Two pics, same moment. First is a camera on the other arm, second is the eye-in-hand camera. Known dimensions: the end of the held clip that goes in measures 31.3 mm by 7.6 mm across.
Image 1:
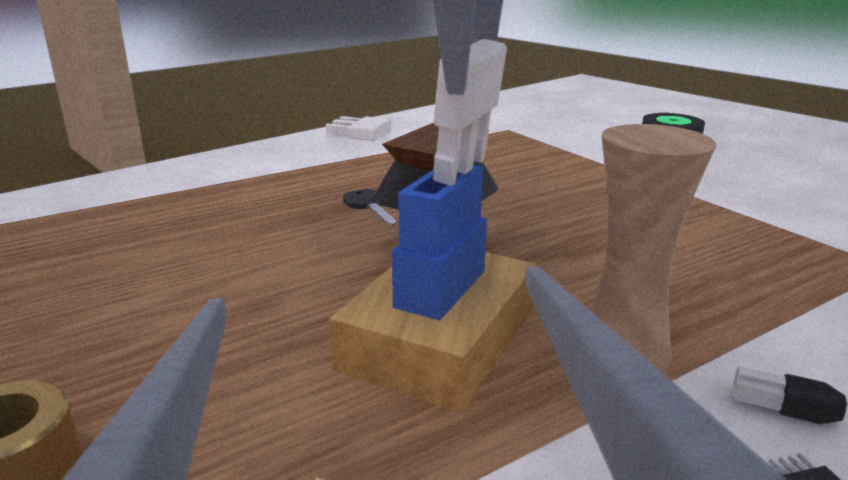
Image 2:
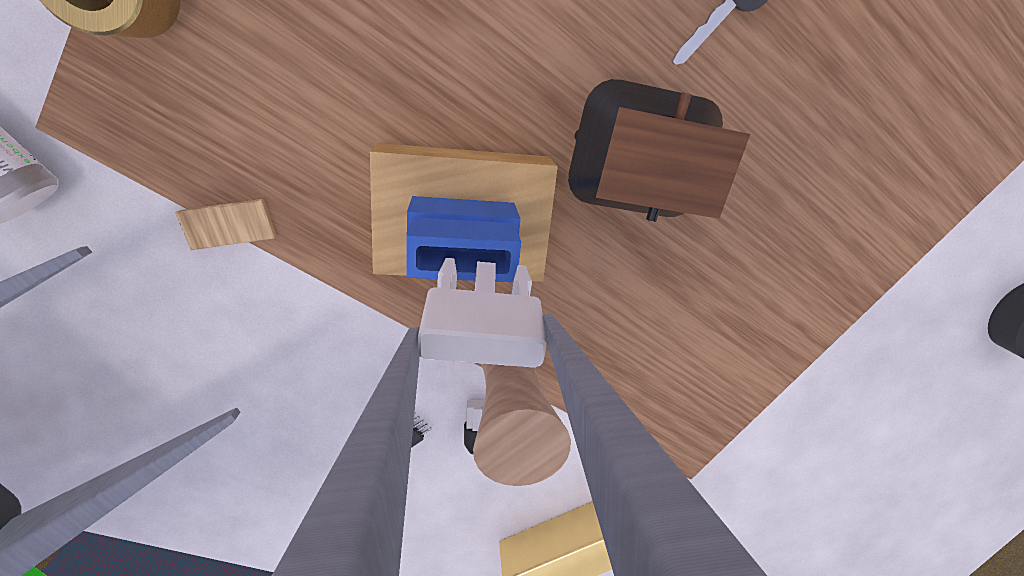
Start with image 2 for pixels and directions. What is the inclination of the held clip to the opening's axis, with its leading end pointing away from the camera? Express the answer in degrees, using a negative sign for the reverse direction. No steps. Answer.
-6.8
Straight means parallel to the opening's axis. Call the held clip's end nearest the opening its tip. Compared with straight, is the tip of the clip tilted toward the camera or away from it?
The tip is tilted 6.8° toward the camera.
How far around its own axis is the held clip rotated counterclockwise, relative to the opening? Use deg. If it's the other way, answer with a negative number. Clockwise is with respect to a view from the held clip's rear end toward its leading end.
-1.6
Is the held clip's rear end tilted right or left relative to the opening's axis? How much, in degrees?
Left, 4.2°
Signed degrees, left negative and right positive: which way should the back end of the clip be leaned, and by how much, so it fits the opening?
+4.2°
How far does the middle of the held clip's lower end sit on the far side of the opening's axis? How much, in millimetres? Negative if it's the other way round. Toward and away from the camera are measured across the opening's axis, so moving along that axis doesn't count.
4.1
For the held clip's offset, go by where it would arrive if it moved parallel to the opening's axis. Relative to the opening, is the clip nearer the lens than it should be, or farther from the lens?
Farther
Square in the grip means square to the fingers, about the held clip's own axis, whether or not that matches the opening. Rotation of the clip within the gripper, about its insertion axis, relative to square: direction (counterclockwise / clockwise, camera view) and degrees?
clockwise, 9.8°
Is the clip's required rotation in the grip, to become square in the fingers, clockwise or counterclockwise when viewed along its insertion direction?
Counterclockwise
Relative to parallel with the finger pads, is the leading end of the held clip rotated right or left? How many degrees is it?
Right, 4.6°
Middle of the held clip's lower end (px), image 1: [459, 169]
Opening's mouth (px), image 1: [443, 178]
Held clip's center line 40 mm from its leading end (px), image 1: [473, 63]
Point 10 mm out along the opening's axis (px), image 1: [443, 151]
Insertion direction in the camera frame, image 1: [-0.01, 0.91, 0.42]
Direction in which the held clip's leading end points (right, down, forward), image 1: [-0.09, 0.85, 0.52]
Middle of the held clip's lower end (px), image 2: [485, 271]
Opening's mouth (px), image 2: [463, 260]
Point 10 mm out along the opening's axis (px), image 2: [464, 271]
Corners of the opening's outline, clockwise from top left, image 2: [416, 245], [511, 250], [509, 274], [415, 270]
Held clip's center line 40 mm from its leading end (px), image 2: [482, 341]
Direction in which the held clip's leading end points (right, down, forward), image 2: [-0.03, -0.52, 0.85]
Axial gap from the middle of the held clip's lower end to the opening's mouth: 1.4 mm
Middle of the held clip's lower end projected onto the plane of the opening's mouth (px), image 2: [485, 269]
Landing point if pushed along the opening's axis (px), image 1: [459, 173]
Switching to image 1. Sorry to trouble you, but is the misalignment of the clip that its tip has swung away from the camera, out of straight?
Yes
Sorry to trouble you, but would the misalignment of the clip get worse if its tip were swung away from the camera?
Yes
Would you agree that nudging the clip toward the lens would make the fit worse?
No
